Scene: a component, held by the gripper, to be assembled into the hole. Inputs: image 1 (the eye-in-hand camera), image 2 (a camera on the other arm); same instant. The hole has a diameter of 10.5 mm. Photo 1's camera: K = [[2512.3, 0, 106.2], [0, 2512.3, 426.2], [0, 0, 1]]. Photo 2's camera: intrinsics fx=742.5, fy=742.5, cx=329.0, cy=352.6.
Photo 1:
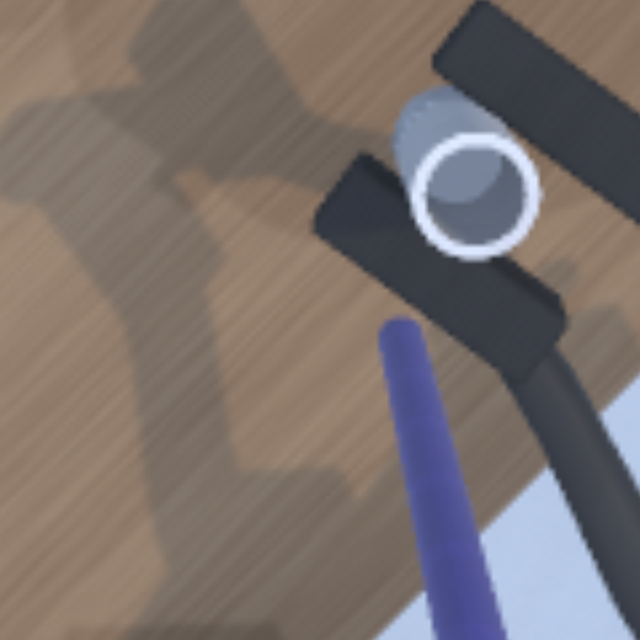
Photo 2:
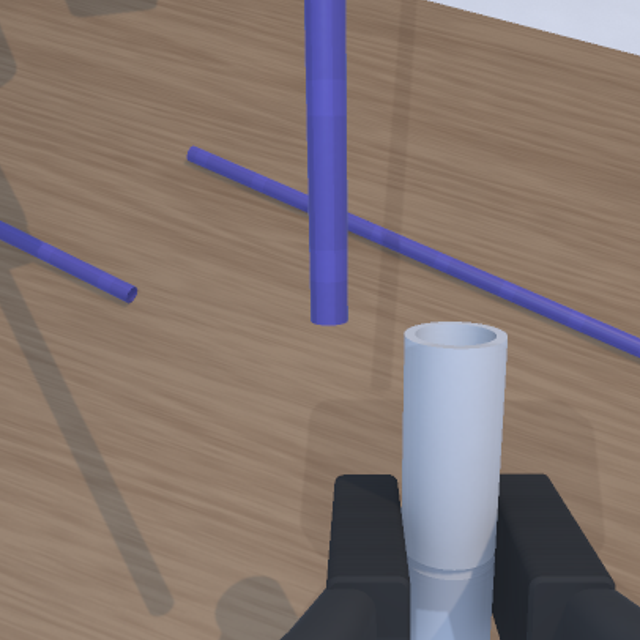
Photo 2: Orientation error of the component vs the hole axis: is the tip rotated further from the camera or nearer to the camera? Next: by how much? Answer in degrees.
0.0°

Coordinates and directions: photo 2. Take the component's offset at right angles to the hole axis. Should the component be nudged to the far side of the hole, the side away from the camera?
Yes

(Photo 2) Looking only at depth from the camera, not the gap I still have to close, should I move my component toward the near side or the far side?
Toward the far side.

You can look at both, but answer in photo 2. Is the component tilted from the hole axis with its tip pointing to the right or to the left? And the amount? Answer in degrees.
0.0°

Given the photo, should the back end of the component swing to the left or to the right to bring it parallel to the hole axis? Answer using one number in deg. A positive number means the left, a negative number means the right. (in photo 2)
0.0

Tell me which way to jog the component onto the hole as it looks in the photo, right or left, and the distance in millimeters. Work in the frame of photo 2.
Right, 16.2 millimeters

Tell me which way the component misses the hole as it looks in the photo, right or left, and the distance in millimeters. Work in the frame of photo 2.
Left, 16.2 millimeters
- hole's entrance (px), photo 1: (475,195)
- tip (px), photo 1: (400,338)
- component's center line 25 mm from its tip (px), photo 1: (413,391)
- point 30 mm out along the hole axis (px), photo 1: (500,243)
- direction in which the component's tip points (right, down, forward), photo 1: [0.07, -0.24, 0.97]
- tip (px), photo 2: (329,320)
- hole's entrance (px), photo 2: (455,334)
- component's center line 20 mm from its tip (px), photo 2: (327,158)
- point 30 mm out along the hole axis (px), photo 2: (464,91)
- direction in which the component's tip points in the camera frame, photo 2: [0.01, 0.96, 0.29]
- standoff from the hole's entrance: 2.6 mm
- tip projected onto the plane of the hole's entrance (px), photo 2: (329,340)
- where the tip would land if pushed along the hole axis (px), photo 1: (399,333)

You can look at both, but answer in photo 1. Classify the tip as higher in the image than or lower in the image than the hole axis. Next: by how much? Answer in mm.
14.8 mm lower

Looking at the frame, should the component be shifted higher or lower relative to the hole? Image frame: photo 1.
Higher

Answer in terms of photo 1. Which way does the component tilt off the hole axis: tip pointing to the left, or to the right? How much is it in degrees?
0.0°
